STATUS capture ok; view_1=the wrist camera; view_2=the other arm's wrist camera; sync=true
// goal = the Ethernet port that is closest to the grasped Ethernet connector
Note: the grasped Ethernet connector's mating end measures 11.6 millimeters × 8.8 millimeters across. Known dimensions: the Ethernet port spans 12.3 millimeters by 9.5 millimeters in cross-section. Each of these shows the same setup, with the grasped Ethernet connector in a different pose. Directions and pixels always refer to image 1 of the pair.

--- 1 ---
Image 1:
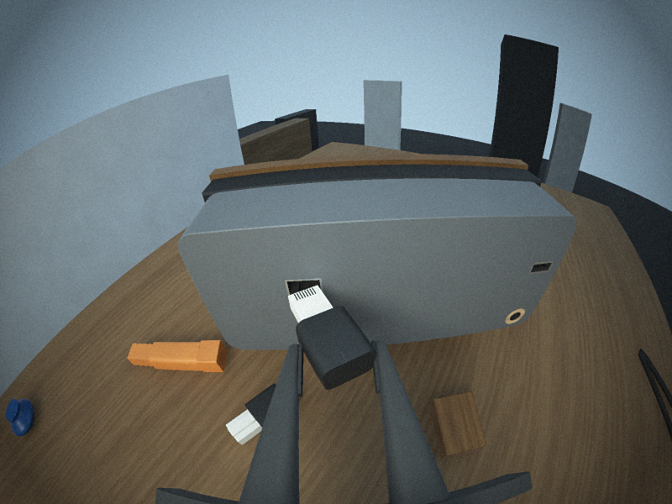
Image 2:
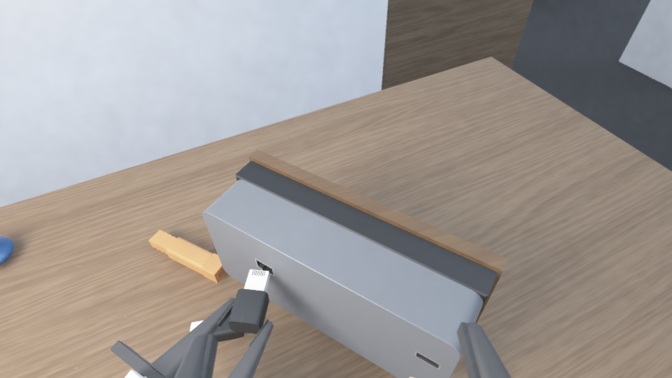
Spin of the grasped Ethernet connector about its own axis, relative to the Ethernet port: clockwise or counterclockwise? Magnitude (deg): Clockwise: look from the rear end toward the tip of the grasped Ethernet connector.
2° clockwise
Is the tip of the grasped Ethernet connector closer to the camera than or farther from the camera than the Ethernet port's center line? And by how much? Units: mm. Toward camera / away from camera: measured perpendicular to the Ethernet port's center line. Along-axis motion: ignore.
0 mm
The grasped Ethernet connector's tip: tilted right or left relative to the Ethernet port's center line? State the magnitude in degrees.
25° left
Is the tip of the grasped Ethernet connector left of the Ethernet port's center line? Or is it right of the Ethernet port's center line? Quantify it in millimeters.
0 mm
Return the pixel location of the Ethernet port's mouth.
(304, 287)

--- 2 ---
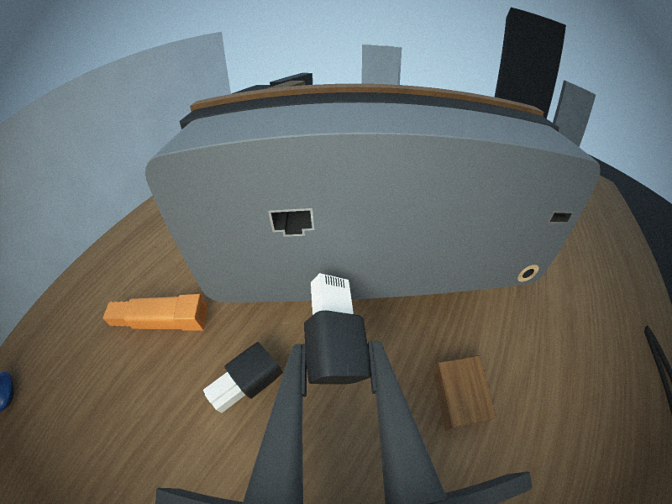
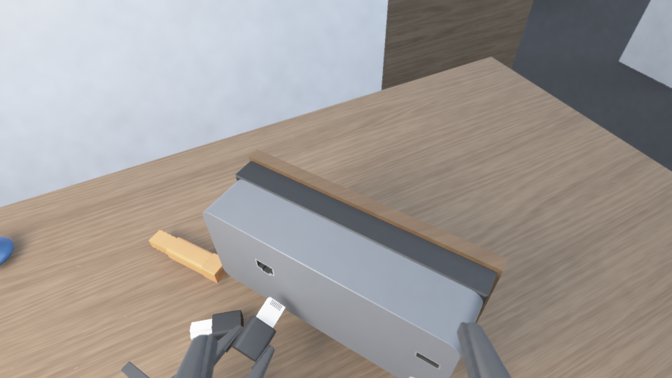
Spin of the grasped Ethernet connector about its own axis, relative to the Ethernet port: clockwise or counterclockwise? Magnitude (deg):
32° clockwise
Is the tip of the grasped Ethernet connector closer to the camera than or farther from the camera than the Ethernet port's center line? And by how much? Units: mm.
21 mm farther
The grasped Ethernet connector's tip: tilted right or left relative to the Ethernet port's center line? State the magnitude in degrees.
4° left
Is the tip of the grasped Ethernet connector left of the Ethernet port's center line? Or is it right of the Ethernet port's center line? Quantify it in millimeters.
13 mm right
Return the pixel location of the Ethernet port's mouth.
(291, 220)
